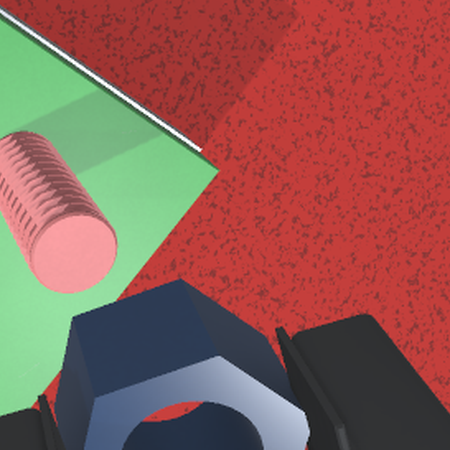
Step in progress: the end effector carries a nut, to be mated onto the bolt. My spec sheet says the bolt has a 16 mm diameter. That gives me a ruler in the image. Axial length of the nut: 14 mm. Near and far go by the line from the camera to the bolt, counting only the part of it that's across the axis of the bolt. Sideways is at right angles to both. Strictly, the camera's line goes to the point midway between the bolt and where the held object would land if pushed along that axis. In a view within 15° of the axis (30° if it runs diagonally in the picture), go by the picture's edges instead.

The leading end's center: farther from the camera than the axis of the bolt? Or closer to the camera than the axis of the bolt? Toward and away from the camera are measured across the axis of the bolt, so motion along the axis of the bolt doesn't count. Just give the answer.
Closer

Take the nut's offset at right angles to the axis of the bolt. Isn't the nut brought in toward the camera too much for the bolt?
Yes

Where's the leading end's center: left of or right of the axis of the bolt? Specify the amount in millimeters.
Right, 1.2 mm

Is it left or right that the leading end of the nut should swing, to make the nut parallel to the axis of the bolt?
Left

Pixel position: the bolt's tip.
[75, 254]

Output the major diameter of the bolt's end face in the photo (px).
86 px

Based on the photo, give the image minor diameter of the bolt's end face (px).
73 px

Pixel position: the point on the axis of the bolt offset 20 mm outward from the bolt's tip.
[123, 333]

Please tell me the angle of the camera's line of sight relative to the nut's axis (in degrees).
45 degrees

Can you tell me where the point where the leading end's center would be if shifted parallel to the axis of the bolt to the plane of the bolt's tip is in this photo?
[79, 247]

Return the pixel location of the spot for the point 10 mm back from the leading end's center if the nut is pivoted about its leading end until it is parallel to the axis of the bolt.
[194, 429]

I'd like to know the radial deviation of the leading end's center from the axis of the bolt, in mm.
1.5 mm
